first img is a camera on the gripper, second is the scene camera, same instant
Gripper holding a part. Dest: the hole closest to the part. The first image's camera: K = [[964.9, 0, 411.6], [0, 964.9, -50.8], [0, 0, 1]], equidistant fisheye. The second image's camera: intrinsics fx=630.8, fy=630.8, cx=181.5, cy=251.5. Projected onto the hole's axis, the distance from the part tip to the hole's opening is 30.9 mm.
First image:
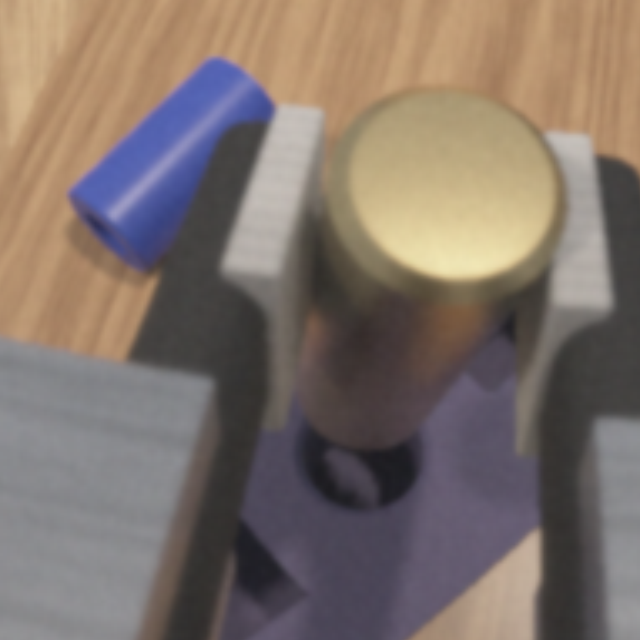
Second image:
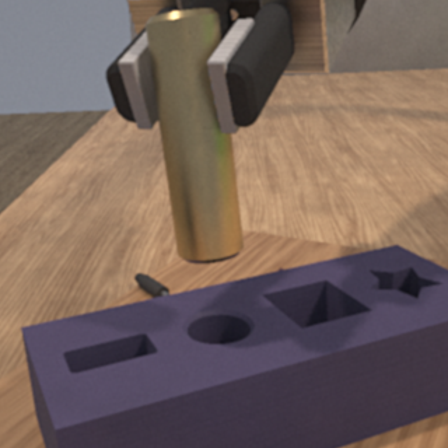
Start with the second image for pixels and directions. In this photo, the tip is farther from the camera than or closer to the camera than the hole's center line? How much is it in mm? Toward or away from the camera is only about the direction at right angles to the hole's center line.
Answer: 4.0 mm closer
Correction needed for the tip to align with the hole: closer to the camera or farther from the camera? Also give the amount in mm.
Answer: 4.0 mm farther
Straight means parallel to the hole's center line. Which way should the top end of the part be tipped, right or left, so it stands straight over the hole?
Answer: It should be tipped right.
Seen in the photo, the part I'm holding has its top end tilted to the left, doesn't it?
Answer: Yes
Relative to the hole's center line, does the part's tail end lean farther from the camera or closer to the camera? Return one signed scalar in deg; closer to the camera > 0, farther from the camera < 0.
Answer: -5
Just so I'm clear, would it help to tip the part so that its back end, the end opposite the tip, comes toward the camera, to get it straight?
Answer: Yes
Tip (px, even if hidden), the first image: [364, 384]
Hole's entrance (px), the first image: [363, 451]
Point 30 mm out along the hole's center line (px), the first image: [361, 410]
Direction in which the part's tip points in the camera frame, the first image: [-0.15, 0.63, 0.76]
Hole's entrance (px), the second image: [218, 326]
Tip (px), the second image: [211, 254]
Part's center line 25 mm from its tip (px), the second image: [202, 185]
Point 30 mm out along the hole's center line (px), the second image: [216, 252]
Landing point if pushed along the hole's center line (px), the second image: [214, 331]
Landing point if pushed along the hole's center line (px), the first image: [365, 430]
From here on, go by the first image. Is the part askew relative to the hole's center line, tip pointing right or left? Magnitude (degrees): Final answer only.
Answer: 6 deg left
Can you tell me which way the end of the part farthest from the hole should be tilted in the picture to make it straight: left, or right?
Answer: Left
